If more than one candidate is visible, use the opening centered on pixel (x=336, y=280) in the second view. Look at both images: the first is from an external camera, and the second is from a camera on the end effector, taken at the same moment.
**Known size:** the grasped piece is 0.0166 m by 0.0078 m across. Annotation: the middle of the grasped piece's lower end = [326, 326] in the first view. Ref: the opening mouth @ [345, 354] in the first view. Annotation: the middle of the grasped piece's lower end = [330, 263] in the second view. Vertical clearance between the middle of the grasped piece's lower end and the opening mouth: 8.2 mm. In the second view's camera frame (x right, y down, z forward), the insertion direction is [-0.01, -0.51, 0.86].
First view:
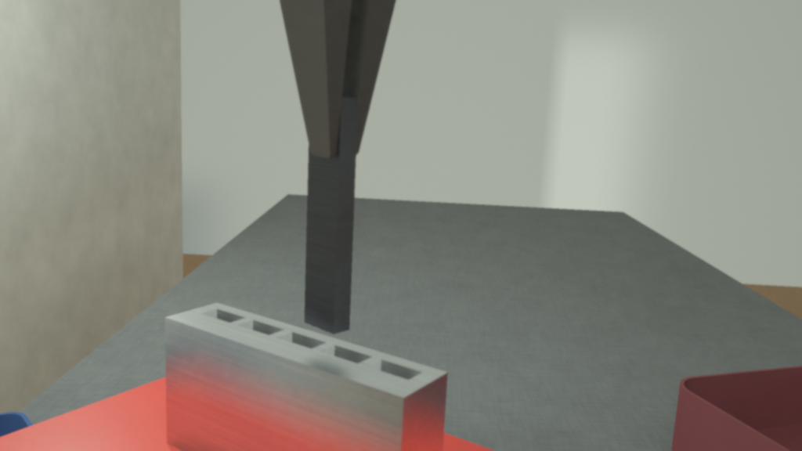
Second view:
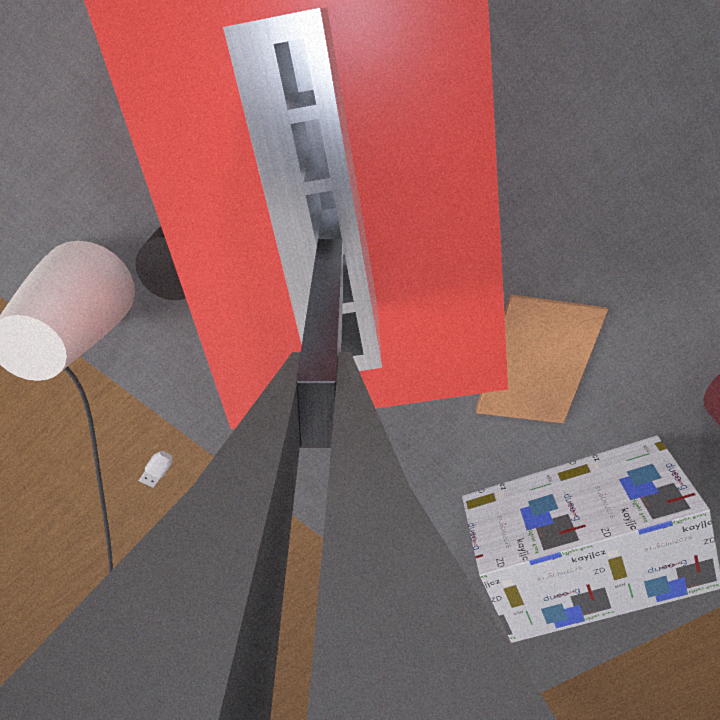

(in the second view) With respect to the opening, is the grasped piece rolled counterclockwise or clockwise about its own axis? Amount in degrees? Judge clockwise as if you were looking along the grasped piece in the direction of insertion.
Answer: Clockwise, 10°
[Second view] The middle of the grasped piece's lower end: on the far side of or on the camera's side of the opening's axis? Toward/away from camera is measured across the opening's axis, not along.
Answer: Camera's side
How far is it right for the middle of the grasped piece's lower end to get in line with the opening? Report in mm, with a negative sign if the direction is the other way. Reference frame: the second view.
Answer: 2
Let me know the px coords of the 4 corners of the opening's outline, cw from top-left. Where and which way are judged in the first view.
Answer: [319, 351], [334, 345], [372, 356], [357, 363]
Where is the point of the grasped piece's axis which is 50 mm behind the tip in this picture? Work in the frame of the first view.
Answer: [330, 191]
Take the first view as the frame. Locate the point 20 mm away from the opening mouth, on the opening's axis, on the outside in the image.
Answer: [347, 300]
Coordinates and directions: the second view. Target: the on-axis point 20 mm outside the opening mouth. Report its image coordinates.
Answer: [335, 305]
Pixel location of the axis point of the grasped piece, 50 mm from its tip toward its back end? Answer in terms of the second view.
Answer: [324, 337]
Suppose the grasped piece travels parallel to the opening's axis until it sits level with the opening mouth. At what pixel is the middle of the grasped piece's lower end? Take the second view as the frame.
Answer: [331, 254]
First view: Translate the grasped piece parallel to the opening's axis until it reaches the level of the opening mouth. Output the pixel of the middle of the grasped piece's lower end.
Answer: [325, 347]
